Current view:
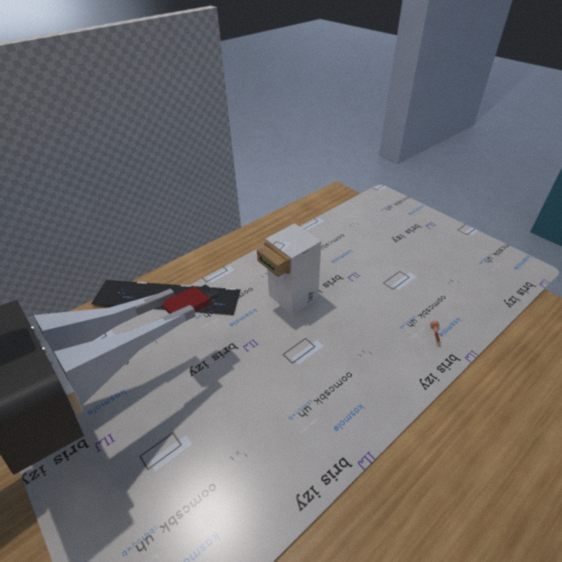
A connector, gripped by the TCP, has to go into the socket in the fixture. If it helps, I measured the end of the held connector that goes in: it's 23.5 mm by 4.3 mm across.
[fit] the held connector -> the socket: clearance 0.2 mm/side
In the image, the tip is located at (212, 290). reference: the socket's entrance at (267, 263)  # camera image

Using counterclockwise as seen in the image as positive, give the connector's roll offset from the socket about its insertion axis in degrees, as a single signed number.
10.4
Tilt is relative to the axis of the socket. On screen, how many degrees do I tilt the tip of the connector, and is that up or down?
2.8°, up
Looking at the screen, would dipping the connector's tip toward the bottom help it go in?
No
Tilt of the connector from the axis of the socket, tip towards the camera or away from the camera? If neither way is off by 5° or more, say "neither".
neither
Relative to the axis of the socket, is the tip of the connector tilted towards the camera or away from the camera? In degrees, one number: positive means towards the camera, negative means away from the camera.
-2.6
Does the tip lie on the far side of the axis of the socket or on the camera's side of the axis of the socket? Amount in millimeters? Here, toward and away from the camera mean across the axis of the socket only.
Hard to tell from this view: somewhere between 7.0 mm to the camera's side and 3.0 mm to the far side. A closer look or another angle would help.
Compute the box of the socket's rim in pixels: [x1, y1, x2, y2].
[260, 256, 274, 270]
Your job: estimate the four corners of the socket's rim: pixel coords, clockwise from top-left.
(260, 256), (274, 267), (274, 270), (260, 259)
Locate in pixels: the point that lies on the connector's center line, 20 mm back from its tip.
(194, 298)
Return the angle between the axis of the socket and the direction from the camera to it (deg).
63.4
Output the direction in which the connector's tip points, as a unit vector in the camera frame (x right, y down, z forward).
[0.77, -0.40, 0.50]
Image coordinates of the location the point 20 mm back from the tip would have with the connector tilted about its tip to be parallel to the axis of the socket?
(194, 300)
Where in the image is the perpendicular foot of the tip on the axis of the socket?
(213, 293)
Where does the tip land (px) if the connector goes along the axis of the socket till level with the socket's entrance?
(266, 260)
